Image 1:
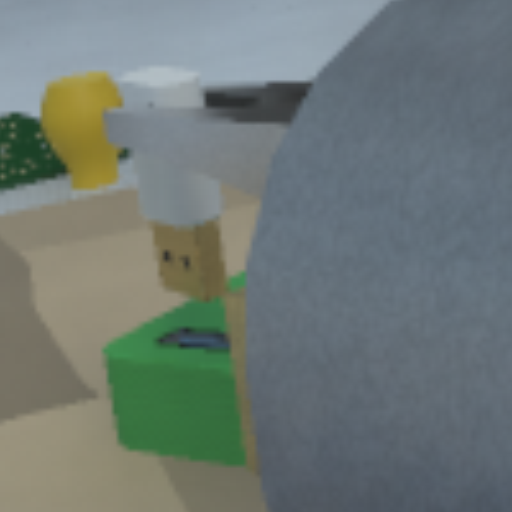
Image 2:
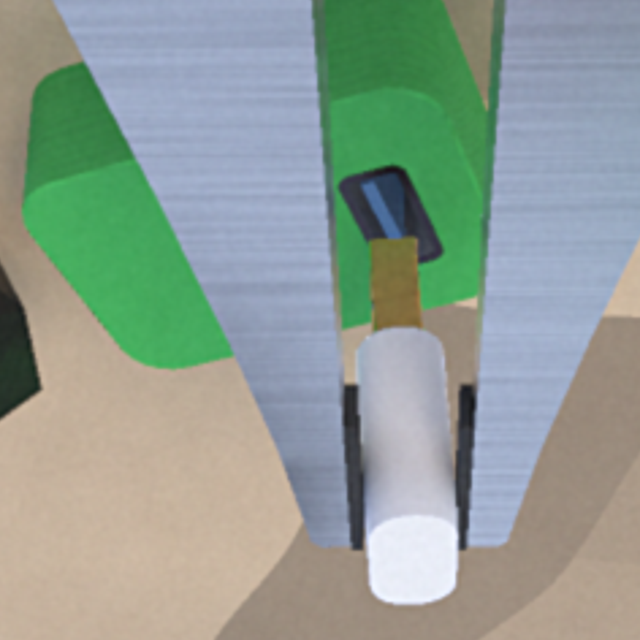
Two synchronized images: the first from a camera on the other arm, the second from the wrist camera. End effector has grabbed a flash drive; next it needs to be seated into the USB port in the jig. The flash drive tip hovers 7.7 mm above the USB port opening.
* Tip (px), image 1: [195, 290]
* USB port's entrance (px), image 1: [202, 339]
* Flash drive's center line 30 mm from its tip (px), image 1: [162, 97]
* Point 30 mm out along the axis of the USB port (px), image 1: [171, 146]
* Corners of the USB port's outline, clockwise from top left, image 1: [159, 341], [180, 331], [245, 337], [225, 348]
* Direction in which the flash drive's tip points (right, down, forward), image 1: [0.19, 0.96, 0.19]
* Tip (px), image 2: [392, 279]
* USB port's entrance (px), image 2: [392, 219]
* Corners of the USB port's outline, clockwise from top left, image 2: [347, 184], [395, 171], [434, 252], [389, 264]
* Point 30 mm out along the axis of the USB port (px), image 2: [399, 469]
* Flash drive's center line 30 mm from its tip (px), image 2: [411, 532]
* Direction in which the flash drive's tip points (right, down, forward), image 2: [-0.05, -0.89, 0.46]
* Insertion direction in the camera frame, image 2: [-0.02, -0.91, 0.42]
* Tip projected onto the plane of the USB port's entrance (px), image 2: [391, 219]
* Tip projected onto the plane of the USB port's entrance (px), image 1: [203, 339]
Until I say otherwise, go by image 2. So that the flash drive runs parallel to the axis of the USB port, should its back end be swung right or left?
Left
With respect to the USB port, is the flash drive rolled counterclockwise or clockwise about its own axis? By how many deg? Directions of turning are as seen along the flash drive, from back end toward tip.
Clockwise, 19 deg
